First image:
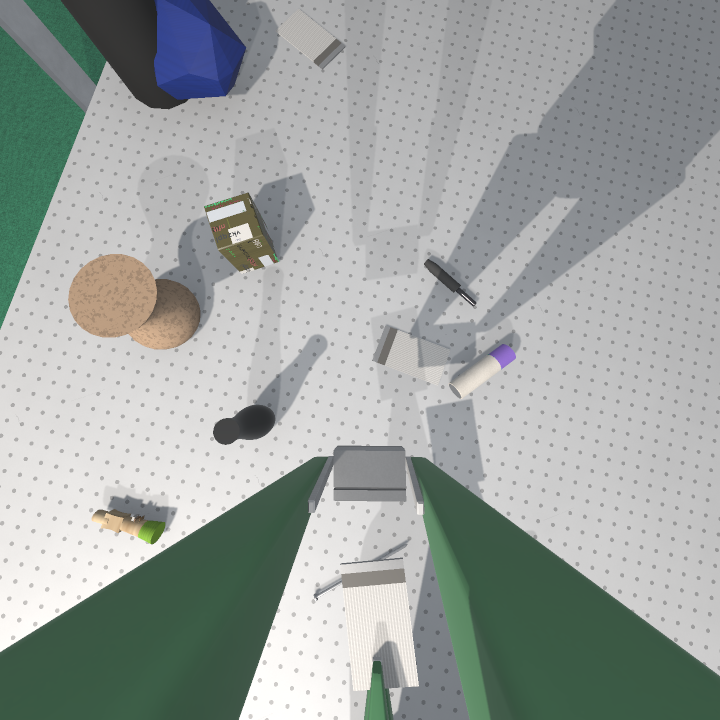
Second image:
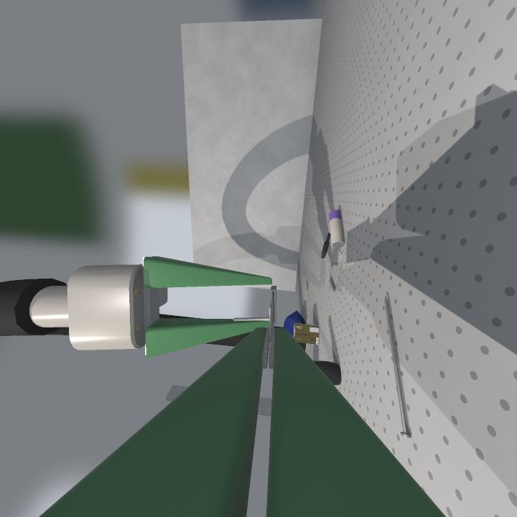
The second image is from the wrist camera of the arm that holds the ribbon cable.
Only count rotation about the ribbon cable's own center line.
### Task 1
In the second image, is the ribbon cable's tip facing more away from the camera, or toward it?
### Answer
Away
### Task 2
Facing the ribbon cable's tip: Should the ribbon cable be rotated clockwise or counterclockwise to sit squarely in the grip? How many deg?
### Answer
0.0 deg
